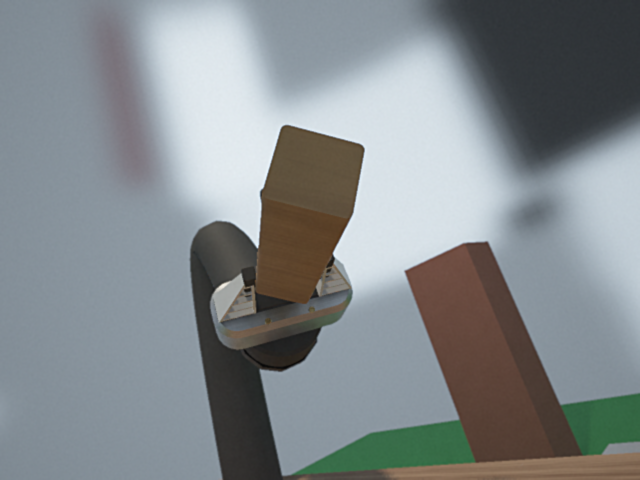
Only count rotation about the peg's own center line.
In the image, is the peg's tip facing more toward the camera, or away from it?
Toward

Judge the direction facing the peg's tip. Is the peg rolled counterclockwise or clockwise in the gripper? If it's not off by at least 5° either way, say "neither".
Clockwise
